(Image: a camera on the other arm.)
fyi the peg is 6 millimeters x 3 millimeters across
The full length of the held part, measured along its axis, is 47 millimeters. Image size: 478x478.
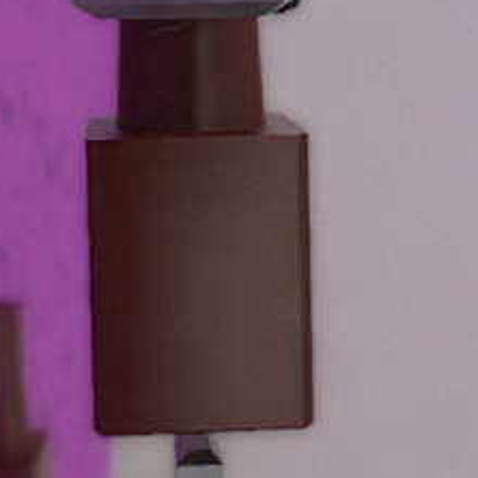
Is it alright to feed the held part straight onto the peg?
Yes. It's lined up and straight, so guide it straight on.

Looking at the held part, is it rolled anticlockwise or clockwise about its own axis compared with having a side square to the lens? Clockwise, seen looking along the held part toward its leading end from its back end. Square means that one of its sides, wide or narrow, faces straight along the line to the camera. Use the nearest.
anticlockwise

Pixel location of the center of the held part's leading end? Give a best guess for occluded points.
x=197, y=399

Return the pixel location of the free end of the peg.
x=197, y=440

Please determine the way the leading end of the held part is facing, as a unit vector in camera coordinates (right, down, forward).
[0.02, 1.00, 0.05]

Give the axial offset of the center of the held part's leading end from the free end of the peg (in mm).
3

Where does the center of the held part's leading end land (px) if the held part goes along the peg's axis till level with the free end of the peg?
x=198, y=439

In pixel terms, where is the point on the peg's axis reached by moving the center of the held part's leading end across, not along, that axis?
x=196, y=399

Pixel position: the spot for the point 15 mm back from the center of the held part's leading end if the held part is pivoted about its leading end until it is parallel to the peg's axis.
x=192, y=162
